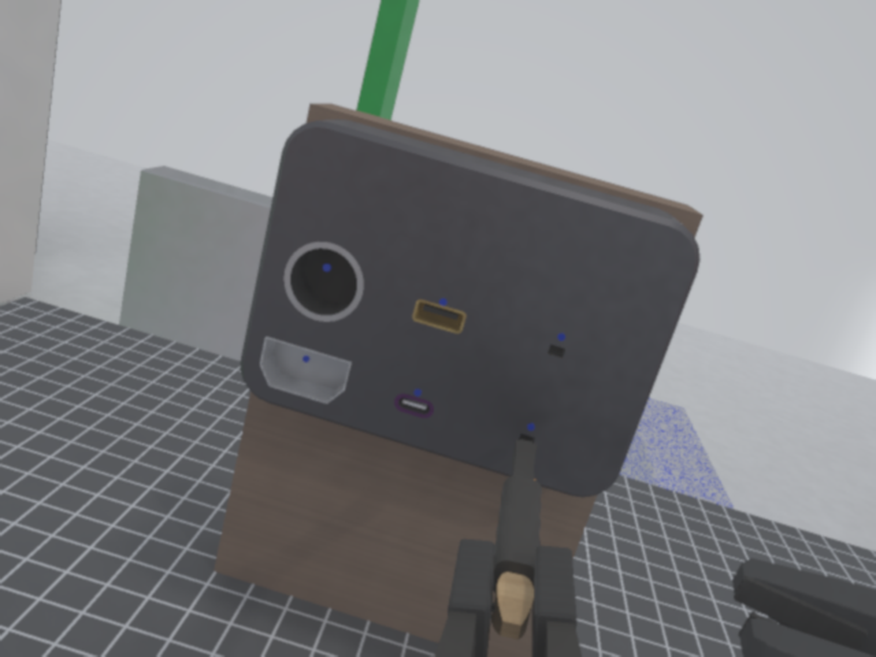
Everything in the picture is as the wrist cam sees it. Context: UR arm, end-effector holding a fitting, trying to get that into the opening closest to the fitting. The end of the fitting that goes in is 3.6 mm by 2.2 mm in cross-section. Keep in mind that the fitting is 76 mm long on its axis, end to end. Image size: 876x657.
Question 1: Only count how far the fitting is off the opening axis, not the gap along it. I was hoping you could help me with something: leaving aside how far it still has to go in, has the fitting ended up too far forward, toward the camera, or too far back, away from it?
forward
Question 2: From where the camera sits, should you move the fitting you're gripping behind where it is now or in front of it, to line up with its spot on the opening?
Behind
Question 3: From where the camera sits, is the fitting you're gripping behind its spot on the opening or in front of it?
In front
